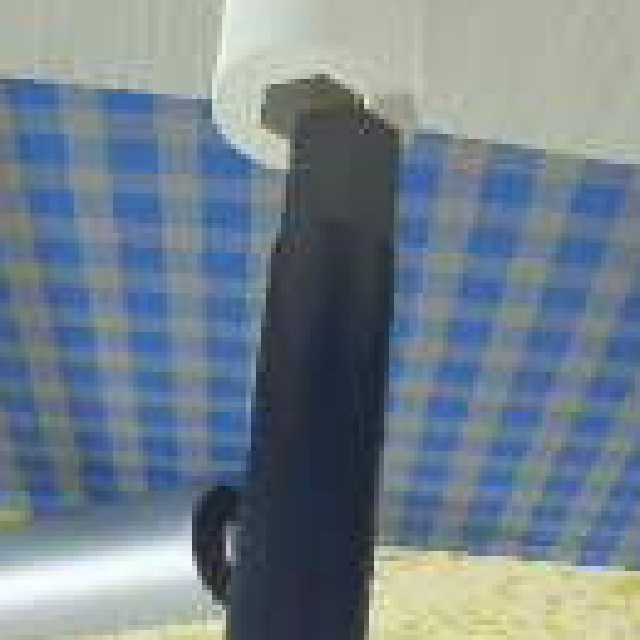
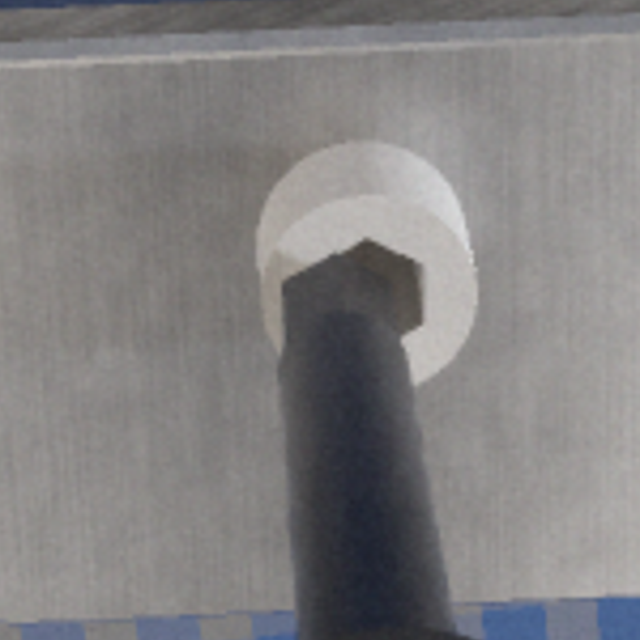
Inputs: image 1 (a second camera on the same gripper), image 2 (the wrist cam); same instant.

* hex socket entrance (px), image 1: (314, 113)
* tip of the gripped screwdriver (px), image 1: (345, 135)
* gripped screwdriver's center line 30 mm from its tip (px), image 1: (305, 546)
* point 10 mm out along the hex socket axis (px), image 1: (302, 234)
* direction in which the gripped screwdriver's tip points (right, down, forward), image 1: [0.11, -0.91, 0.40]
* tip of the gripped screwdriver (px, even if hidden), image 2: (335, 306)
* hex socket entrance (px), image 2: (369, 296)
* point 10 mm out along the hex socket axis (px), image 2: (376, 357)
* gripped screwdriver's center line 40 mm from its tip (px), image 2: (374, 614)
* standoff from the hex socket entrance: 1.5 mm
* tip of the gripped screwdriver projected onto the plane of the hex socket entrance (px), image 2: (334, 298)
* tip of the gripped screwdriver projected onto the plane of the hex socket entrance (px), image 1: (346, 118)

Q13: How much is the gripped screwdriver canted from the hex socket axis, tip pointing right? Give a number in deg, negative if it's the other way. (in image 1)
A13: 1

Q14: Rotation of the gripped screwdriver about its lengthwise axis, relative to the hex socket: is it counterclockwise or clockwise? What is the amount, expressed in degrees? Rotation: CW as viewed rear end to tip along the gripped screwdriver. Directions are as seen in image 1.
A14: clockwise, 2 degrees

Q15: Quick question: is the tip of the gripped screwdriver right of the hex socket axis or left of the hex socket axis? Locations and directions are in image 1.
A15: right
